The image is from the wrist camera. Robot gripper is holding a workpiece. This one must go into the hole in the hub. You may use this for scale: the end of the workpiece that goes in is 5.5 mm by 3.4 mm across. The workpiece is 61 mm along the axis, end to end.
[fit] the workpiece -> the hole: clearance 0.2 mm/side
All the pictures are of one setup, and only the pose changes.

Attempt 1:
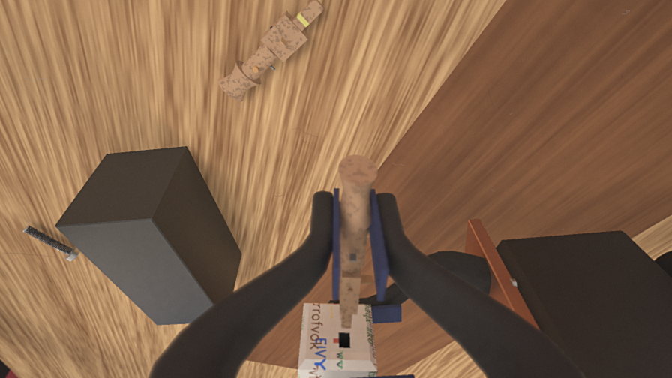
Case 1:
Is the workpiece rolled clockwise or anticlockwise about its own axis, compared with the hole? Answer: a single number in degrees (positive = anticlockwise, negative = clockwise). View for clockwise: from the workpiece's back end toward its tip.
0
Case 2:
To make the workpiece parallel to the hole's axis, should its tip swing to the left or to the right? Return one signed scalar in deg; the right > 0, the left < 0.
0
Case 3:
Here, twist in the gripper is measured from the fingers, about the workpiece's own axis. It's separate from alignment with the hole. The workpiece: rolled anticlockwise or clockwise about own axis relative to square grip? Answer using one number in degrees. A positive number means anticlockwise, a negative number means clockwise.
0
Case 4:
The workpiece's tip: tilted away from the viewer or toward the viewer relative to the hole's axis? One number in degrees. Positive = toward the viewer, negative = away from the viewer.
0
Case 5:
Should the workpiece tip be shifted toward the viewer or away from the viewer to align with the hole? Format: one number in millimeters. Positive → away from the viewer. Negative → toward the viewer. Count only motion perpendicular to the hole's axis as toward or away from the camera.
0.0
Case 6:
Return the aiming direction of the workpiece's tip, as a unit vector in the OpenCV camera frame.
[-0.03, 0.84, 0.54]
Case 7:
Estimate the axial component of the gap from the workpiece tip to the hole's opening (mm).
9.7

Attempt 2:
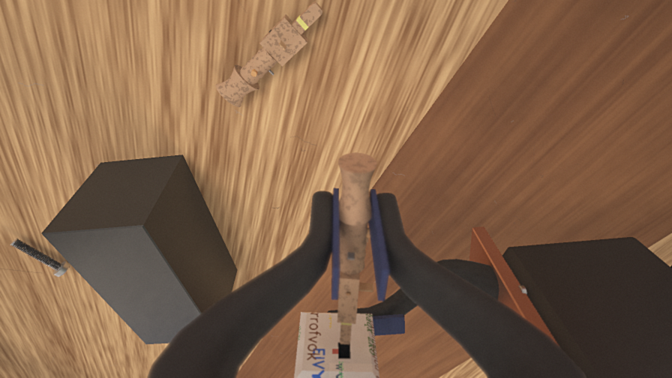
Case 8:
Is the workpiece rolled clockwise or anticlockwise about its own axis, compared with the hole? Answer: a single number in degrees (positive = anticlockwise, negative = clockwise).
-4
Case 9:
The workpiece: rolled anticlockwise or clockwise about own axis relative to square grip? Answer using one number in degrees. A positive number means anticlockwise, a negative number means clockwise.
-4
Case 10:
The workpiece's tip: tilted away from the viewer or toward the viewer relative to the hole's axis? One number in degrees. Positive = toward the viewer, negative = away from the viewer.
5
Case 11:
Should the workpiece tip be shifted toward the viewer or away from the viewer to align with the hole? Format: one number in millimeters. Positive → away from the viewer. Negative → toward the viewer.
-0.1
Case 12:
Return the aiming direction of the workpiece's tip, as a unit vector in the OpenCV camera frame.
[-0.04, 0.91, 0.40]
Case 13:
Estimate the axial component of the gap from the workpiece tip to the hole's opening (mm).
5.7

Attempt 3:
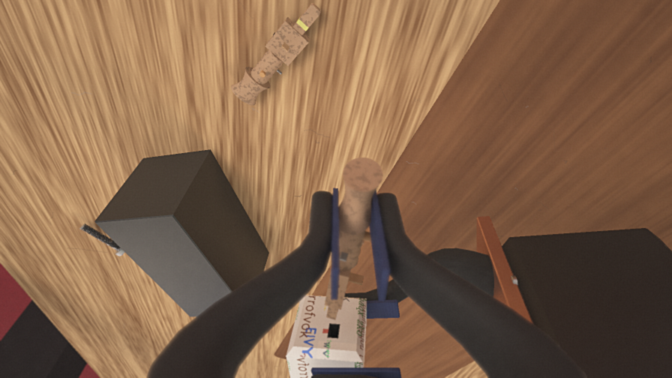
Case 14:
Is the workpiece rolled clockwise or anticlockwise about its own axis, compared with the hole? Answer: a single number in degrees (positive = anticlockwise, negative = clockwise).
-6
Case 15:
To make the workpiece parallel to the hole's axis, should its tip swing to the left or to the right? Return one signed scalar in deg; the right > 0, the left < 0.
10
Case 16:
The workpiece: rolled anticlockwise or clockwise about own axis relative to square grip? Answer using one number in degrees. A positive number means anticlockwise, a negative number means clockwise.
-13
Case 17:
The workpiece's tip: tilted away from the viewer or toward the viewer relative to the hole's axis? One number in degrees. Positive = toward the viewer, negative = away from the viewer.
-6
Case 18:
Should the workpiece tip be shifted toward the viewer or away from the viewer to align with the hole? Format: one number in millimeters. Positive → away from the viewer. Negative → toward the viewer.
0.1
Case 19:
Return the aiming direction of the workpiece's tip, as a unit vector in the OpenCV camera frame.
[-0.13, 0.79, 0.60]
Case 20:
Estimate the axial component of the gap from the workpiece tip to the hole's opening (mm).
9.7

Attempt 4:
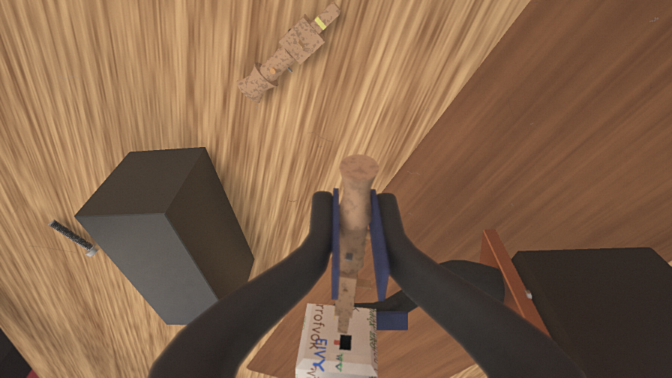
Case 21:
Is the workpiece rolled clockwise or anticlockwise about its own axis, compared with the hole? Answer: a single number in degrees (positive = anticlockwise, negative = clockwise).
-4
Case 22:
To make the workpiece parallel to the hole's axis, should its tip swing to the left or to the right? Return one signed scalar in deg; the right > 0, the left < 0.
1
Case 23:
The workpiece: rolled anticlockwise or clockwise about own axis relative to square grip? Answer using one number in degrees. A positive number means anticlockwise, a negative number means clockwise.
-9
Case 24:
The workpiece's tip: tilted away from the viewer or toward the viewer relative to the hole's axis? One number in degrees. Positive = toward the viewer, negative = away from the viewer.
0
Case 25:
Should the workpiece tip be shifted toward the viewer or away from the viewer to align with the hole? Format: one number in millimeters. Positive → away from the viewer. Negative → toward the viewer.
-0.4
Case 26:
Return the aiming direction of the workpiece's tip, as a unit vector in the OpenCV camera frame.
[-0.05, 0.87, 0.50]
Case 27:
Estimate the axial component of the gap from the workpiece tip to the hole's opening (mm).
6.7

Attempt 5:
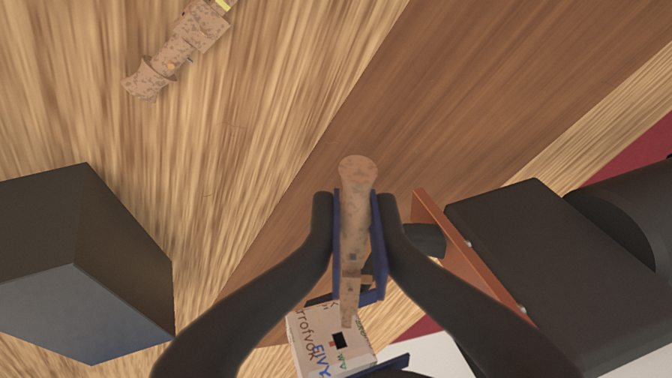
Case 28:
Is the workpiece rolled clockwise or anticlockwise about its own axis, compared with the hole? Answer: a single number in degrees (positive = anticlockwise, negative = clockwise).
-19
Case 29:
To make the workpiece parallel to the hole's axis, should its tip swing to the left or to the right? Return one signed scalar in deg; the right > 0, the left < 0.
-2
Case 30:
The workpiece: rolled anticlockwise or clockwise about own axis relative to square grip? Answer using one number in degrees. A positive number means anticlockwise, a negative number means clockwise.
0
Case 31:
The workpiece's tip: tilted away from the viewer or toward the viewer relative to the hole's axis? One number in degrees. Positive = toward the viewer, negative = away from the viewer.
6
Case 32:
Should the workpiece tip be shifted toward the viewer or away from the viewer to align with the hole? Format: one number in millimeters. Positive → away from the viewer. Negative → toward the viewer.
-0.7
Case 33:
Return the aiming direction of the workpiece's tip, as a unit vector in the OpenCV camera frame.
[-0.03, 0.84, 0.54]
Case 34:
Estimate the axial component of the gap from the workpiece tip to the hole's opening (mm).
11.1

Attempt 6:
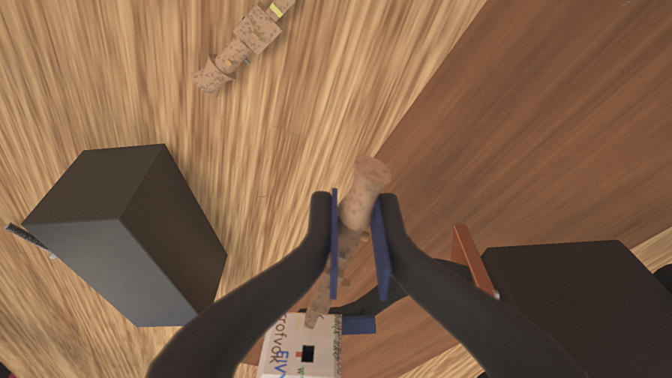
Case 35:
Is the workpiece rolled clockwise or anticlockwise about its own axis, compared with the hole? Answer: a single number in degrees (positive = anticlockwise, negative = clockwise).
-2
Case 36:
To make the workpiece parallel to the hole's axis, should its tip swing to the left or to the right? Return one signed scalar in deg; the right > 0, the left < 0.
16
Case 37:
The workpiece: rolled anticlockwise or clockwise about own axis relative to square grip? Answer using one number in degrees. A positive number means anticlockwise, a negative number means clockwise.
-3
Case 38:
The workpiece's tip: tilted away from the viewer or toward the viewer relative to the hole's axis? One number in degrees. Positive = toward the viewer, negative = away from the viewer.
1
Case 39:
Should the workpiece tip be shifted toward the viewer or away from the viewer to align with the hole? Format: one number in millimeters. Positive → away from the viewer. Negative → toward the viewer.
-6.6
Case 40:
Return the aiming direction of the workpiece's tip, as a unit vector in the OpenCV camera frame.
[-0.30, 0.82, 0.48]
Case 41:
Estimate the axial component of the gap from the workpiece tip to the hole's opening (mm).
7.2

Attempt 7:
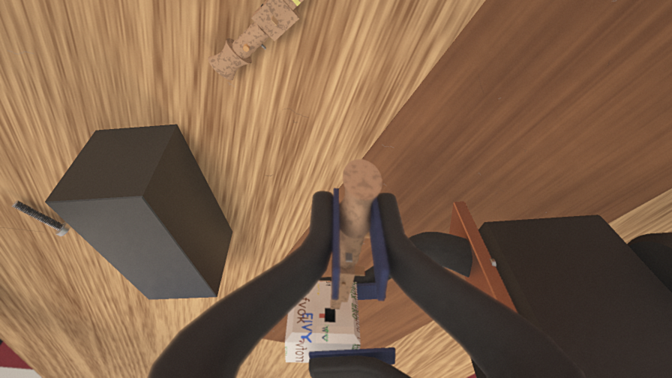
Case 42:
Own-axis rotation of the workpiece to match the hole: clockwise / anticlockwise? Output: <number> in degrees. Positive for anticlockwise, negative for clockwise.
1
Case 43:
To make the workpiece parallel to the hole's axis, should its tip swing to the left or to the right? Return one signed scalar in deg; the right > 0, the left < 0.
4
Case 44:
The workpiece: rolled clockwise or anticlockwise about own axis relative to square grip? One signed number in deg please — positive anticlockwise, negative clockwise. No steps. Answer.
0
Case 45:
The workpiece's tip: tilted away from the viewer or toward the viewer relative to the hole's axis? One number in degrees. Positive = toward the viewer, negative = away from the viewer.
-6
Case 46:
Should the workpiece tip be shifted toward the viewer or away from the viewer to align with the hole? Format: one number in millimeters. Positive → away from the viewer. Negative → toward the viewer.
0.0
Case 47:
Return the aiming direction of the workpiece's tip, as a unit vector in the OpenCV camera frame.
[-0.11, 0.73, 0.67]
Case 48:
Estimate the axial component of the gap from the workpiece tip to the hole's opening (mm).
7.2

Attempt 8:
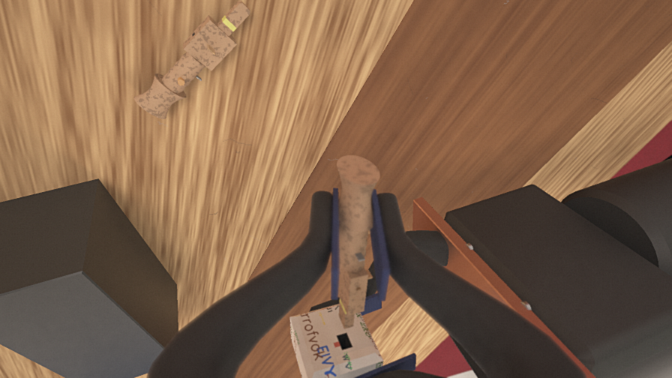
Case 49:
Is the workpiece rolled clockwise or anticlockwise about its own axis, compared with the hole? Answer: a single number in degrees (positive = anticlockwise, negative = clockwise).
0
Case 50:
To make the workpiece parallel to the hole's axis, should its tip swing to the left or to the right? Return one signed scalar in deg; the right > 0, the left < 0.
0
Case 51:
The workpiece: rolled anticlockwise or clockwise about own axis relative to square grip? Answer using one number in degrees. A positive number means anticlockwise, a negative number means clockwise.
19
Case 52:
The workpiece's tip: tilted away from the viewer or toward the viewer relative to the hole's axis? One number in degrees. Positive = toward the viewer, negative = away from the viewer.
0
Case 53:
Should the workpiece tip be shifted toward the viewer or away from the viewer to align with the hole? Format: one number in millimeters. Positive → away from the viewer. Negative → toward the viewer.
0.1
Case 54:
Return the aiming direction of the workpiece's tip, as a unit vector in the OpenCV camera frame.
[-0.03, 0.84, 0.54]
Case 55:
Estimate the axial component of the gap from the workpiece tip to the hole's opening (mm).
10.5
